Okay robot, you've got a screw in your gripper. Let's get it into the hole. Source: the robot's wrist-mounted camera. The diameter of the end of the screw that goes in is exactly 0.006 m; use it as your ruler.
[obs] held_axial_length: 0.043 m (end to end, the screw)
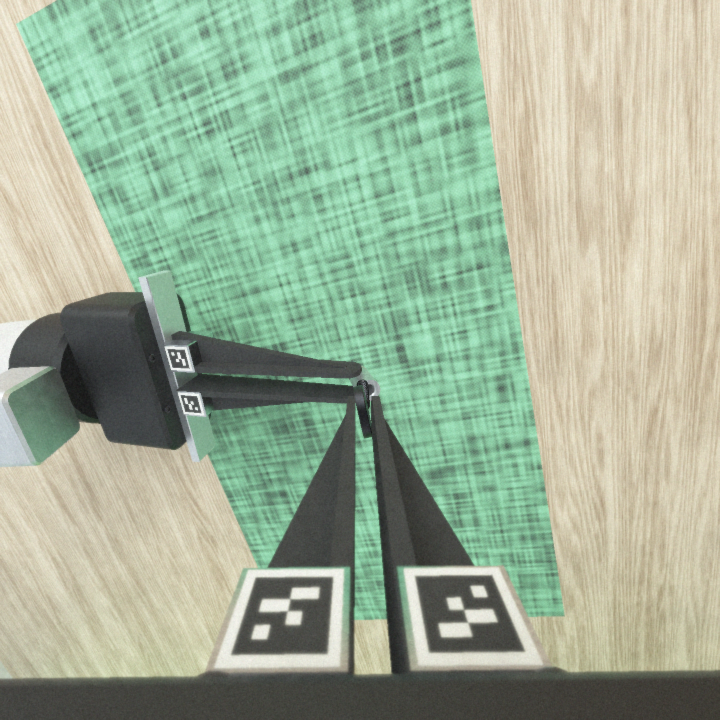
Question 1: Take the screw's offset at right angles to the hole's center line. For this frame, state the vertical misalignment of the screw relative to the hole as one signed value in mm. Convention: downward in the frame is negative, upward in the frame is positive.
+6.8 mm
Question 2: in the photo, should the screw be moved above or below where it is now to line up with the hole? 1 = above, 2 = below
2
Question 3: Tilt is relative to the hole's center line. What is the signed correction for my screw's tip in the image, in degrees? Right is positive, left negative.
-14°
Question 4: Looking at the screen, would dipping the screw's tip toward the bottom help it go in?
No
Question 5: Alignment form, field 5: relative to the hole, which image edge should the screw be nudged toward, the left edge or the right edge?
Right edge
